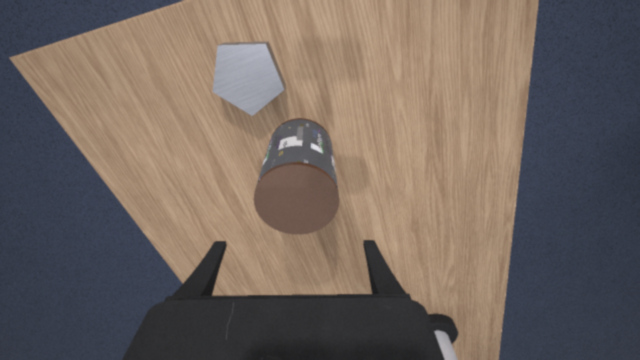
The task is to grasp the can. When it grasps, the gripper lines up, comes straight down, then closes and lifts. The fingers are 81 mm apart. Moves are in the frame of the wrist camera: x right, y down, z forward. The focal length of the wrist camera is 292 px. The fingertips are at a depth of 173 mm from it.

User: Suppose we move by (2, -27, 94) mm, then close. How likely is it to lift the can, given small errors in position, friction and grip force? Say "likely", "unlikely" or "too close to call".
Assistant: unlikely
